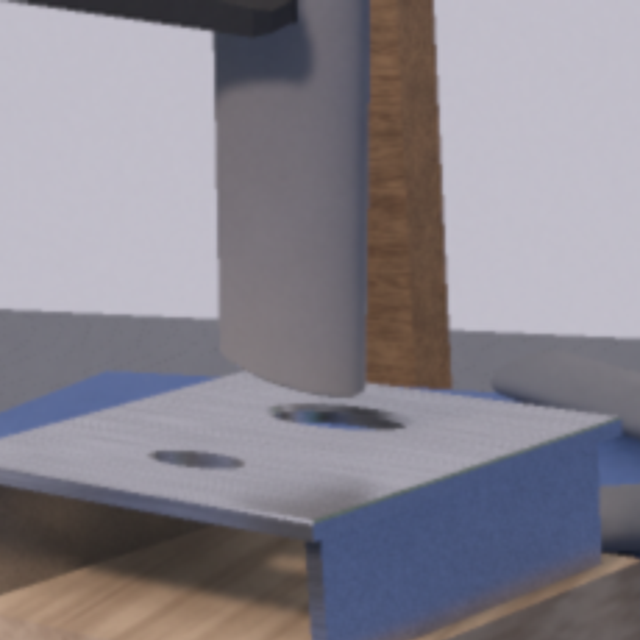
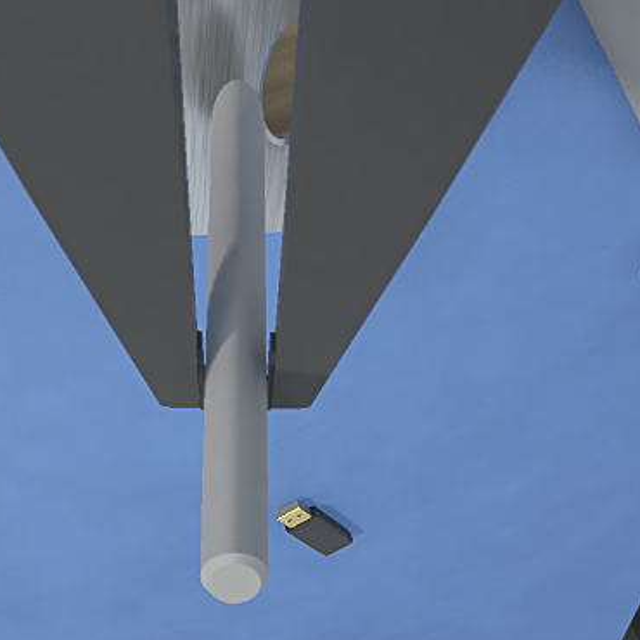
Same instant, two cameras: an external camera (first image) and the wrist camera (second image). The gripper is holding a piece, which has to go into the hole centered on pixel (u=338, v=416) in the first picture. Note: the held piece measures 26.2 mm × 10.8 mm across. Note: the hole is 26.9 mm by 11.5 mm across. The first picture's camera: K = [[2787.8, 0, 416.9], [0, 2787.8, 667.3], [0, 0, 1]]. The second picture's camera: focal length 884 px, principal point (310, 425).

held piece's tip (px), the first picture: (291, 373)
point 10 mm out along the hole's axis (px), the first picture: (334, 353)
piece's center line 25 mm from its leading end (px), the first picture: (291, 222)
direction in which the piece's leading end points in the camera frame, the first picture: [-0.02, 0.83, 0.56]
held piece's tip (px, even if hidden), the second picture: (237, 125)
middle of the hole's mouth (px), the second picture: (290, 86)
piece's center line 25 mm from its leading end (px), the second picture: (237, 223)
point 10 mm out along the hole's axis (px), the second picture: (301, 113)
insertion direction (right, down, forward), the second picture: [-0.24, -0.77, 0.59]
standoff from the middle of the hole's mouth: 9.7 mm
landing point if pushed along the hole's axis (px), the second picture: (229, 98)
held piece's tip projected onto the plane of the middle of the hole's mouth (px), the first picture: (295, 435)

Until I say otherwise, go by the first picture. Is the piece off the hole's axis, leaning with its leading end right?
no

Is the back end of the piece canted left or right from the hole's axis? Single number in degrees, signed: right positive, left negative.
3

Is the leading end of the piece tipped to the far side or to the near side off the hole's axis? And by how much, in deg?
17° to the far side

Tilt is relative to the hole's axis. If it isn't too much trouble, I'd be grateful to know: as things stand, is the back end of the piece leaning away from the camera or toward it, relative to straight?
Toward

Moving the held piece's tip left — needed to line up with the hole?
no

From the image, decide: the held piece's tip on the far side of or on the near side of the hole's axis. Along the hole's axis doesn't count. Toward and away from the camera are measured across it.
near side

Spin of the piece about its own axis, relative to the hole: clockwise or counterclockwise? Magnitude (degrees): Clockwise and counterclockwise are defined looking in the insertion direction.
6° counterclockwise

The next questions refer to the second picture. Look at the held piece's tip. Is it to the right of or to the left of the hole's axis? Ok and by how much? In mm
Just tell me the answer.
13.0 mm left

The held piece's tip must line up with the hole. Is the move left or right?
right
